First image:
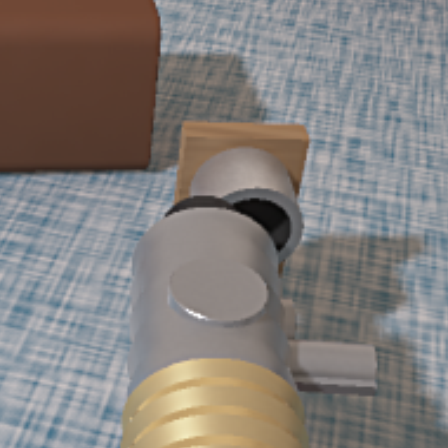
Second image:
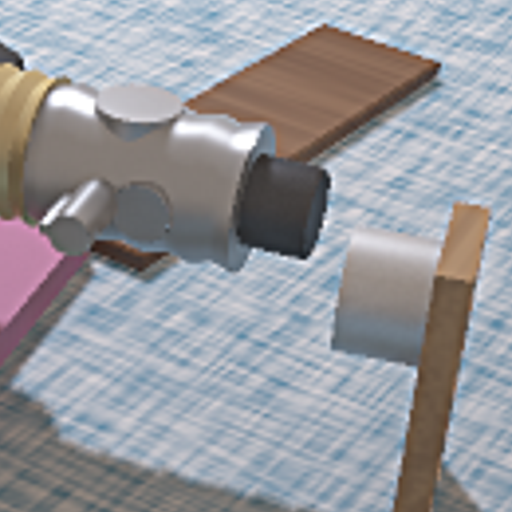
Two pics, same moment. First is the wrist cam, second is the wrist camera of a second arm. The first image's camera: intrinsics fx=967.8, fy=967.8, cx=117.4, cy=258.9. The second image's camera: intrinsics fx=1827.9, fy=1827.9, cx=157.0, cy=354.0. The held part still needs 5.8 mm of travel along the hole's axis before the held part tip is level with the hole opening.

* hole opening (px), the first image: [250, 232]
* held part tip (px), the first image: [202, 228]
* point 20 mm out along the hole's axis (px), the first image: [272, 321]
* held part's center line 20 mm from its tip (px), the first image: [207, 322]
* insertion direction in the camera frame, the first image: [-0.05, -0.62, 0.78]
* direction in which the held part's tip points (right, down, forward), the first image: [0.04, -0.62, 0.79]
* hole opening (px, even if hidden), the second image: [345, 287]
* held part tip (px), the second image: [317, 215]
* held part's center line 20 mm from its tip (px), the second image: [170, 180]
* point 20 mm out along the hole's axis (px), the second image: [191, 257]
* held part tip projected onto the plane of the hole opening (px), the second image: [361, 223]
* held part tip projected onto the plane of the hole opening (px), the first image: [198, 205]
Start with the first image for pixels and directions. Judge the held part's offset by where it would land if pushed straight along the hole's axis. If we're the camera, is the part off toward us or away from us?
toward us
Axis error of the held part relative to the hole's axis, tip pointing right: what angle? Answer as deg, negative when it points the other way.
+4.5
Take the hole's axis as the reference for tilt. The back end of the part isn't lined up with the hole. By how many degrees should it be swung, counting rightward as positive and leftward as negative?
+4.5°
